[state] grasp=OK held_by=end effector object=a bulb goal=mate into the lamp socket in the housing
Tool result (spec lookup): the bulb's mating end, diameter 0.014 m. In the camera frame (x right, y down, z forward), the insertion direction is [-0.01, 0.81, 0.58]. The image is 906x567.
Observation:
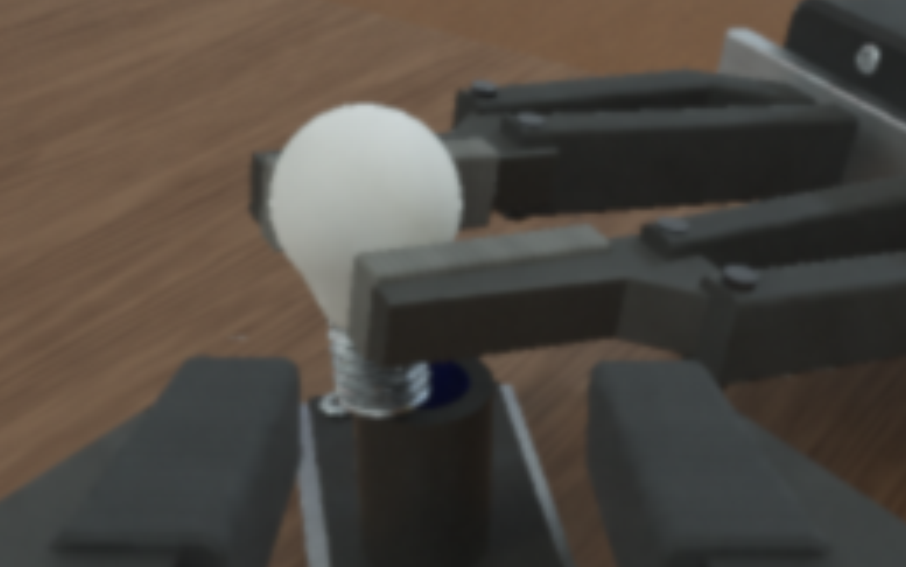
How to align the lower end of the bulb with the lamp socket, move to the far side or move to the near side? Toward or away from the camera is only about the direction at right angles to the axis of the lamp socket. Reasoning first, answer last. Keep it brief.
Lower end at [383, 394], lamp socket at [422, 381]
Gap along the axis ≈ 0.9 mm
Pushed straight in, it lands at [383, 399]
Its miss has a component of 16.9 px to the near side
Scale that way ≈ 3.87 px/mm
Offset = 16.9 / 3.87 = 4.4 mm
Answer: Far side
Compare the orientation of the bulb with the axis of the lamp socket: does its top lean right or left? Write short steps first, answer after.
Lower end at [383, 394]
30 mm back along its center line: [366, 202]
If it were straight, that would be at [376, 212]
The difference has a component of 10.3 px left
At about 7.42 px/mm, that's 10.3 / 7.42 = 1.4 mm
Its top leans asin(1.4 / 30) = 3° that way, so its lower end points right
Answer: Left
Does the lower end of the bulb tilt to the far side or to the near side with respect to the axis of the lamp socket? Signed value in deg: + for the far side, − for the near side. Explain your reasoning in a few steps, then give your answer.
If it were straight, the bulb would be seen about 55° from end-on
It's seen about 61° from end-on
Its top leans 61 - 55 = 6° to the far side, so its lower end points to the near side
Answer: -6
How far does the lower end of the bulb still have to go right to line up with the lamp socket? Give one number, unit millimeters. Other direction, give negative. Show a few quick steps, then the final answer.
Lower end at [383, 394], lamp socket at [422, 381]
Gap along the axis ≈ 0.9 mm
Pushed straight in, it lands at [383, 399]
Its miss has a component of 40.2 px left
Scale that way ≈ 6.7 px/mm
Offset = 40.2 / 6.7 = 6.0 mm
Answer: 6.0
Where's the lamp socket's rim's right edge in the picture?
[470, 380]
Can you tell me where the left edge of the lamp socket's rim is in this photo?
[375, 383]
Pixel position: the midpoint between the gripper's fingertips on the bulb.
[311, 253]
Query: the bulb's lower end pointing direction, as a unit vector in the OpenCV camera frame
[0.04, 0.87, 0.49]
